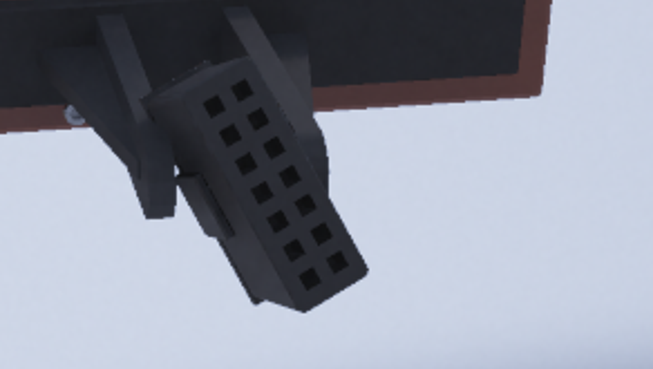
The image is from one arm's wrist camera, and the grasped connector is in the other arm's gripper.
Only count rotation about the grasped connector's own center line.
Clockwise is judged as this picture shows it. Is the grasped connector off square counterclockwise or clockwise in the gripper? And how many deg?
Counterclockwise, 25.5 deg
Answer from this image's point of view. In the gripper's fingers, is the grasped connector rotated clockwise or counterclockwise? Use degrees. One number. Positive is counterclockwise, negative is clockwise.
25.5
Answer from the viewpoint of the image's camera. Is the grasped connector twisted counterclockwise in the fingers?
Yes
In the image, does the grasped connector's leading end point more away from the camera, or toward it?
Toward
